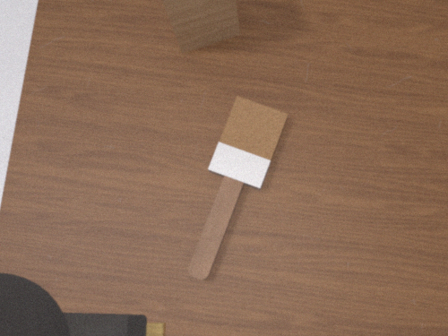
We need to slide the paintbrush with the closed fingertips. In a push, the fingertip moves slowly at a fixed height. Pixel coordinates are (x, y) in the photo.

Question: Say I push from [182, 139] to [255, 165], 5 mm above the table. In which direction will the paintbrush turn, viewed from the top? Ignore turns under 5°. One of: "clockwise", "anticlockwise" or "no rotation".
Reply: clockwise
